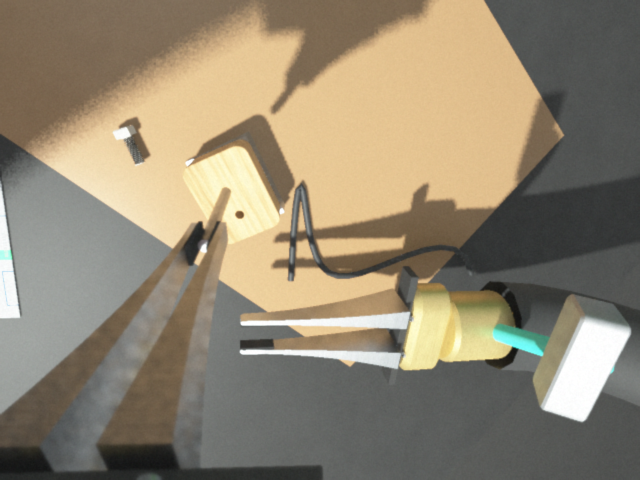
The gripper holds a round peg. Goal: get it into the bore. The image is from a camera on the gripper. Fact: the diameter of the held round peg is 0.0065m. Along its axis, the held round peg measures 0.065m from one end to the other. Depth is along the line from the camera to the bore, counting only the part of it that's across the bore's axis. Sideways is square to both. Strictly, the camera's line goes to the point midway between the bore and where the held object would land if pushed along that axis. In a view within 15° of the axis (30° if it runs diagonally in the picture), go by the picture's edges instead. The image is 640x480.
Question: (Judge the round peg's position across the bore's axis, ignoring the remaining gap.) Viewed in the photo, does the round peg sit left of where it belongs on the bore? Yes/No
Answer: Yes
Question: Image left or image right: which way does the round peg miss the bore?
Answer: Image left
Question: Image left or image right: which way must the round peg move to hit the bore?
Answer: Image right
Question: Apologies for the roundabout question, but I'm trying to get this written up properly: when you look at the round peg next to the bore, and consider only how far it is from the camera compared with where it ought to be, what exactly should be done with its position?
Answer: Move it farther from the camera
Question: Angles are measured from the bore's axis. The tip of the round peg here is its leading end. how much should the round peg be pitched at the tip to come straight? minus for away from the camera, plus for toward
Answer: -2.8°
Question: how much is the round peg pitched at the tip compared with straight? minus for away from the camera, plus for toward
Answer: +2.8°
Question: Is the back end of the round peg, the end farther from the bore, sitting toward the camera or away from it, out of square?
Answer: Away from it
